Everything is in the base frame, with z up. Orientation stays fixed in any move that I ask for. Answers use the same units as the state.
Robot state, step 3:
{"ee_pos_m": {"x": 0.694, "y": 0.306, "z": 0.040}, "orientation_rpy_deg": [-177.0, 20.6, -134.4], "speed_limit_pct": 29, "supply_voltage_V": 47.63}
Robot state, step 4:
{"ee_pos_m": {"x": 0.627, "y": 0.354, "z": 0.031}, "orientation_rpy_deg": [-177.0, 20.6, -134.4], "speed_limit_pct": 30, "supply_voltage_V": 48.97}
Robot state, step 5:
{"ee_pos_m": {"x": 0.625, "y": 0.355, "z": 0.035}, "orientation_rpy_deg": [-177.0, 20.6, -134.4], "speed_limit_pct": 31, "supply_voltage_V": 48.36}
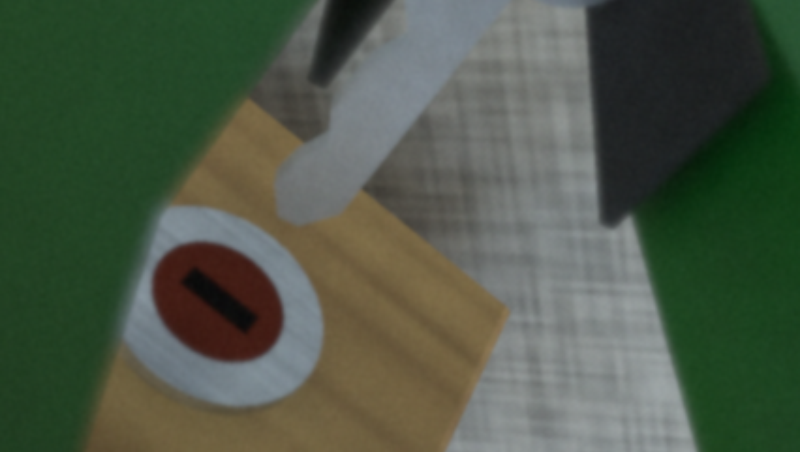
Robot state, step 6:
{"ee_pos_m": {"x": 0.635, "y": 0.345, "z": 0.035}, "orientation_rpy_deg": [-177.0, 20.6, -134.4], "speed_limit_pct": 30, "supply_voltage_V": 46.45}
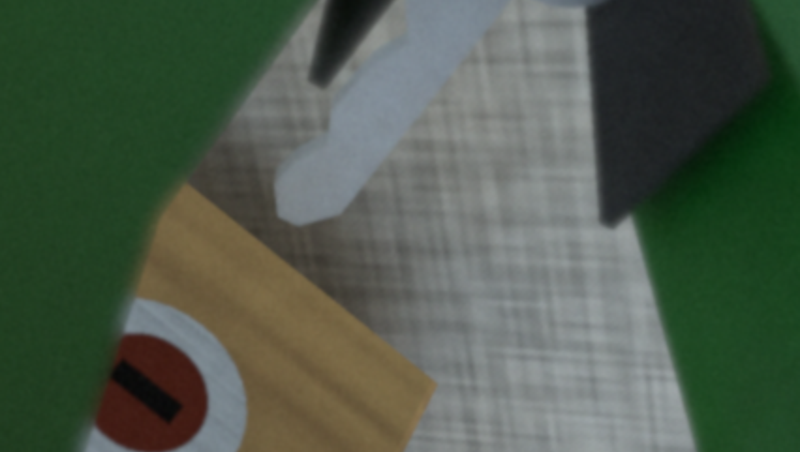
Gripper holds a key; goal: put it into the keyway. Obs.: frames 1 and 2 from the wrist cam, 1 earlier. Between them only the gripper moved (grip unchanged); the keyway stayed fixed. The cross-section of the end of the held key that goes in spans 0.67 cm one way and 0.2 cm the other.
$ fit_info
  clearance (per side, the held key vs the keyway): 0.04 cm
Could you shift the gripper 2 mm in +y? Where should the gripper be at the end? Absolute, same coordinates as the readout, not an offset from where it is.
{"x": 0.635, "y": 0.347, "z": 0.035}

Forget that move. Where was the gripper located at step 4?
{"x": 0.627, "y": 0.354, "z": 0.031}

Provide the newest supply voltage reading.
46.45 V
